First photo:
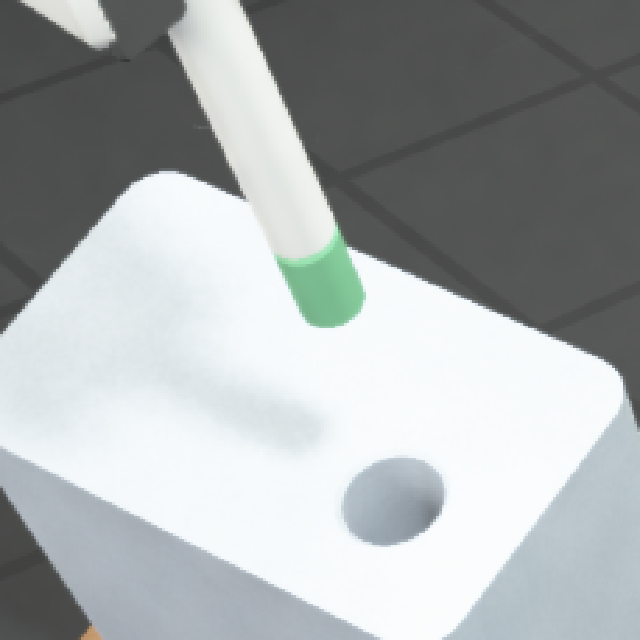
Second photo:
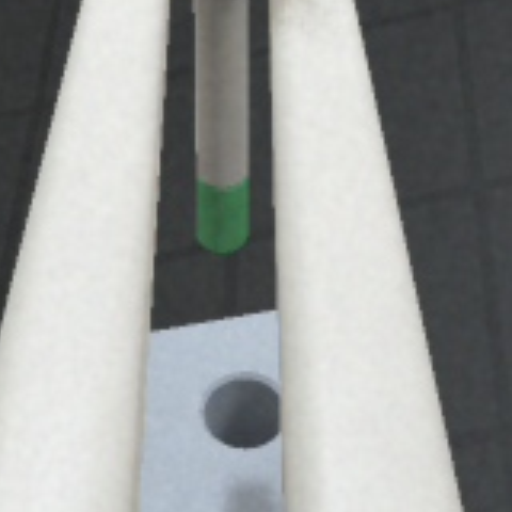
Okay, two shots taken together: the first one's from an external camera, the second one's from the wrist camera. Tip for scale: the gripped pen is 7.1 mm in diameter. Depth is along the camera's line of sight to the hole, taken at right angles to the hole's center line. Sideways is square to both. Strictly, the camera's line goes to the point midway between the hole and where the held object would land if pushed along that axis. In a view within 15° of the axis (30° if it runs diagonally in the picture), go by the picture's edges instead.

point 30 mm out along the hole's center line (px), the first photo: (316, 335)
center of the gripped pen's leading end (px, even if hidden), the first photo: (335, 306)
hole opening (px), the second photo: (244, 409)
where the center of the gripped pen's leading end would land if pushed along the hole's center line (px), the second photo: (223, 408)
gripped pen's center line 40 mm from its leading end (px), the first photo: (214, 42)
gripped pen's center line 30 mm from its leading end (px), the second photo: (221, 63)
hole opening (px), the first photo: (391, 497)
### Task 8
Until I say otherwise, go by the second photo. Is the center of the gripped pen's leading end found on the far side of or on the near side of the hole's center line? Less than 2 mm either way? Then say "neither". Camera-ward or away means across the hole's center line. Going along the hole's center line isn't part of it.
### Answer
neither
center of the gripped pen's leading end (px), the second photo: (222, 238)
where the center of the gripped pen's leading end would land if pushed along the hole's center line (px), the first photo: (413, 480)
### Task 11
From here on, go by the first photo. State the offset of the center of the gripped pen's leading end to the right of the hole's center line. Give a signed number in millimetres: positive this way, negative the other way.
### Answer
3.0
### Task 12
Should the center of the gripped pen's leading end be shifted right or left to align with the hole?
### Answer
left
